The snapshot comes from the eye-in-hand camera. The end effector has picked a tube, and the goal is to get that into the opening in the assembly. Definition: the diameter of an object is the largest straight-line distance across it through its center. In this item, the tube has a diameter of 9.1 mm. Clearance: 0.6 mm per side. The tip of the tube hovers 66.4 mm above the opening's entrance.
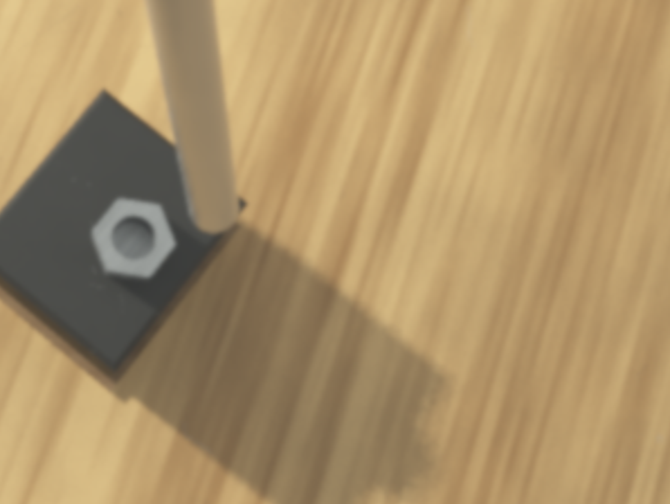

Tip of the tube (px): (214, 209)
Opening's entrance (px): (133, 237)
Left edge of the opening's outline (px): (111, 237)
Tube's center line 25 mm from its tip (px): (205, 156)
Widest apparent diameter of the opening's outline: 45 px
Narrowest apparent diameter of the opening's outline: 44 px
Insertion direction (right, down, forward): [-0.04, 0.28, 0.96]
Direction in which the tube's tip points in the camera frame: [0.13, 0.46, 0.88]
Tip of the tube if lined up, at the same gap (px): (152, 187)
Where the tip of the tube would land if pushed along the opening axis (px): (182, 254)
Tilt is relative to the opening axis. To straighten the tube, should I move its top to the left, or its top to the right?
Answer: Top to the right
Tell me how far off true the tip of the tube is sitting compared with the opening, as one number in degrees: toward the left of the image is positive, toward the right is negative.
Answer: -9°
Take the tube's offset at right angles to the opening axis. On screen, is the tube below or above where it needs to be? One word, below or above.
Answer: below
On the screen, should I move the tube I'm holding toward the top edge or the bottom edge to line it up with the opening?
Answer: top
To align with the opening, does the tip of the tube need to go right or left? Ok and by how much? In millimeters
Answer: 11.3 mm left
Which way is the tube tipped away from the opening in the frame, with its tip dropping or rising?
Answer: dropping
